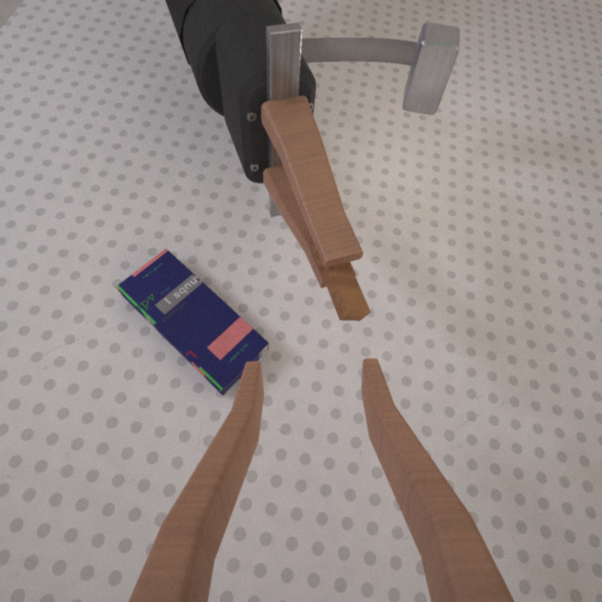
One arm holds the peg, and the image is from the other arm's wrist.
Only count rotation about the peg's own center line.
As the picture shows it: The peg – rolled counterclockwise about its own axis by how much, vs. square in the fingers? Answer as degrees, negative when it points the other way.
-32
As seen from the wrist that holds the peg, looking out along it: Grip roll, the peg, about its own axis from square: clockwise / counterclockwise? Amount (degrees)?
counterclockwise, 32 degrees
